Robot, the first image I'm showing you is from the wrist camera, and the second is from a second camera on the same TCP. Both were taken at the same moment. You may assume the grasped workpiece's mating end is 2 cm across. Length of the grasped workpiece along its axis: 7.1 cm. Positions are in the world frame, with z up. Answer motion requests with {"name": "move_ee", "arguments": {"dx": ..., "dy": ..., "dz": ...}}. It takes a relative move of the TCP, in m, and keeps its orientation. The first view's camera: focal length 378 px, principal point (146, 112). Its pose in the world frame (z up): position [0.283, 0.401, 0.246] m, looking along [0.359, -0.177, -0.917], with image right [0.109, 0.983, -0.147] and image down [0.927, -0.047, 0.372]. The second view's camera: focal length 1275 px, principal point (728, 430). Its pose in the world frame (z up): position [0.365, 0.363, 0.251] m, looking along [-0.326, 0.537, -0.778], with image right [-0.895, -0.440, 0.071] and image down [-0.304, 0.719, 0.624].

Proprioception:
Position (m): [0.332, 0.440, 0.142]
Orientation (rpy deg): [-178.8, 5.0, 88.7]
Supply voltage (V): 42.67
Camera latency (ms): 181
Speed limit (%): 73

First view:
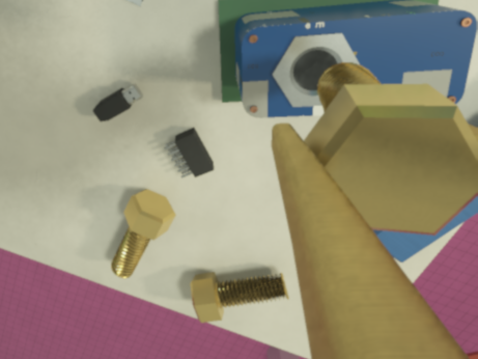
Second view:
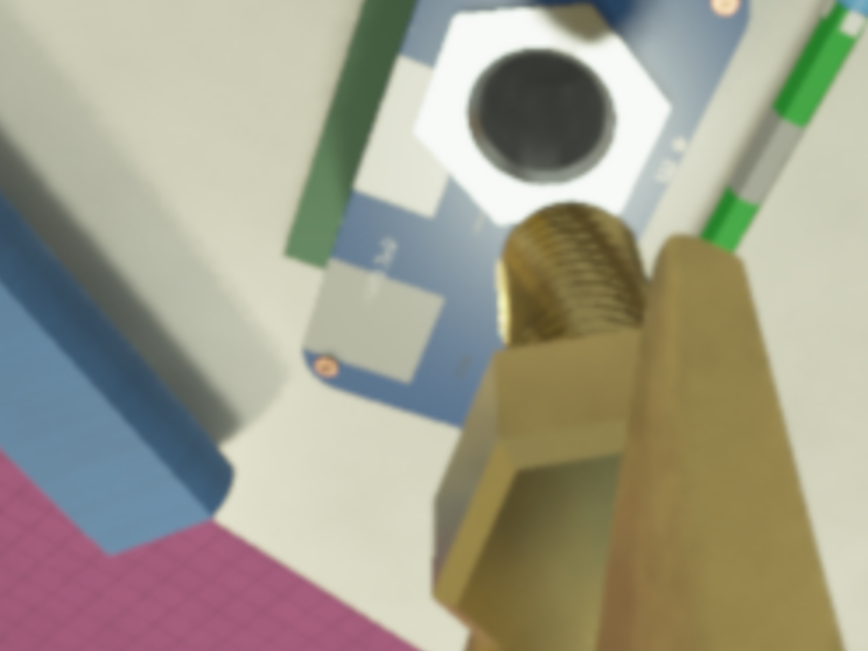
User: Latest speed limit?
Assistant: 73%

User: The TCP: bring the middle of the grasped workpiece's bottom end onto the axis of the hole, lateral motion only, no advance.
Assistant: {"name": "move_ee", "arguments": {"dx": 0.006, "dy": 0.000, "dz": 0.000}}

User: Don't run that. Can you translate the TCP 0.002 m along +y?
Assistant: {"name": "move_ee", "arguments": {"dx": 0.000, "dy": 0.002, "dz": 0.000}}
